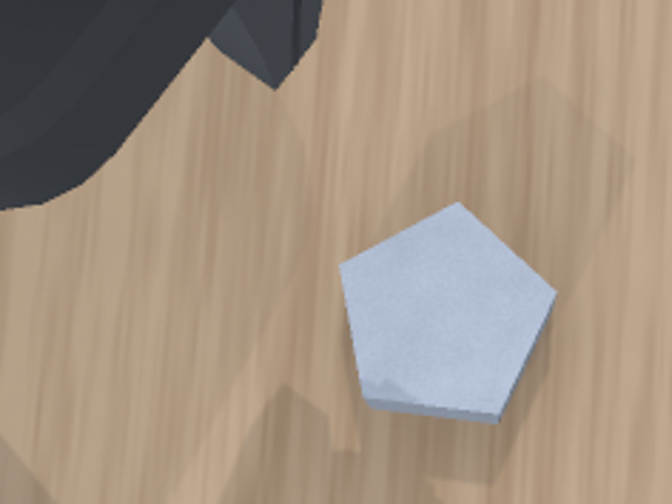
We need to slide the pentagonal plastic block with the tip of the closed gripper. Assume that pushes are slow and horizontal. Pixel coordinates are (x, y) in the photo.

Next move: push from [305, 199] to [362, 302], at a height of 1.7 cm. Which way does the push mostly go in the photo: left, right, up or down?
down

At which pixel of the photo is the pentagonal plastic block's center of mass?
[444, 321]

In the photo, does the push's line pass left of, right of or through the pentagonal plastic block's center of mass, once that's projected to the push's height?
Left of it

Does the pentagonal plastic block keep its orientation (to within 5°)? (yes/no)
no
